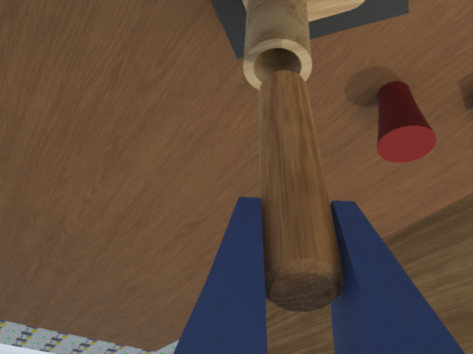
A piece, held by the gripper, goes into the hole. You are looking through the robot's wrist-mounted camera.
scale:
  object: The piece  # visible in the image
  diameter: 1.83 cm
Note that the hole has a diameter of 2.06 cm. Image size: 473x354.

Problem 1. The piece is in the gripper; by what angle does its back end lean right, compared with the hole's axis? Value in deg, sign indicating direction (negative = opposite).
+2
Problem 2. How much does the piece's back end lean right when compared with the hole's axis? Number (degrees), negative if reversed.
+2
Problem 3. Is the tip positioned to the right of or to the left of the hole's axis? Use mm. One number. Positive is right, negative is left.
+2.1
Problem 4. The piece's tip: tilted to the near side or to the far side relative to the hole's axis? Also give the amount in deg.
Far side, 14°
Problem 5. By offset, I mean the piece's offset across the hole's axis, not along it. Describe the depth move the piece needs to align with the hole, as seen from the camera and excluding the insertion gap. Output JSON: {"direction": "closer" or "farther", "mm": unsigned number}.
{"direction": "farther", "mm": 6.5}
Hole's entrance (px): (277, 68)
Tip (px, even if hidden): (282, 89)
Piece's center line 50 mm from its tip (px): (290, 170)
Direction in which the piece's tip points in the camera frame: [0.04, -0.63, 0.77]
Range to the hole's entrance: 18.8 cm
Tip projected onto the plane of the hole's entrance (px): (282, 55)
